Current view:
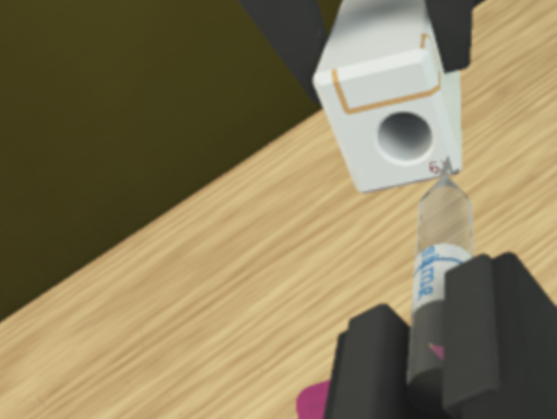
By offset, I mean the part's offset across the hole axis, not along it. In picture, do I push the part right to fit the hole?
No

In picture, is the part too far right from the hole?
Yes

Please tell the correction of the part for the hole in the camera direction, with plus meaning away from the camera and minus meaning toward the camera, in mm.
+4 mm

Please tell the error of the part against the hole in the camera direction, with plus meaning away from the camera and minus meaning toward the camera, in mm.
-4 mm
